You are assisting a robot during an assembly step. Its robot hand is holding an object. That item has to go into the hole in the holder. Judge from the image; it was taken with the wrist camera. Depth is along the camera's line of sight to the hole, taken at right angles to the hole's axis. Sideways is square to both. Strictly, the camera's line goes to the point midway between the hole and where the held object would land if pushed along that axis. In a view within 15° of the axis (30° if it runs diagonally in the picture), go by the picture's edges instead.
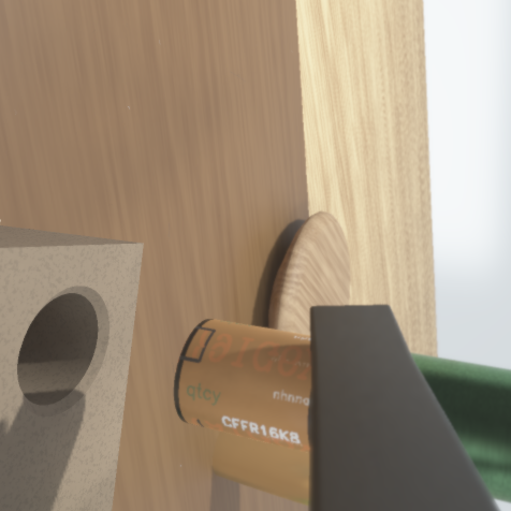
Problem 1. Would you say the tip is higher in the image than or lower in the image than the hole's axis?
Higher

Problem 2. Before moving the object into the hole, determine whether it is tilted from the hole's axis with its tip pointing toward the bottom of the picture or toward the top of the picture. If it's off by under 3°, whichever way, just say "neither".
neither

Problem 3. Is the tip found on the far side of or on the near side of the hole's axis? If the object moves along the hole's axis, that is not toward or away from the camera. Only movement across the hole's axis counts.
Far side

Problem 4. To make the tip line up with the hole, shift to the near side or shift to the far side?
Near side
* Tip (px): (199, 369)
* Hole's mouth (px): (67, 349)
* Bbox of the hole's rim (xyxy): [24, 294, 104, 406]
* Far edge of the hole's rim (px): (100, 355)
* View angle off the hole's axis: 50°
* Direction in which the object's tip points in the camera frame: [-0.93, -0.04, 0.36]
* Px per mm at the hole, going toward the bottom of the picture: 5.6
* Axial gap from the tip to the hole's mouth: 28 mm
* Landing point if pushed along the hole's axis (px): (81, 344)
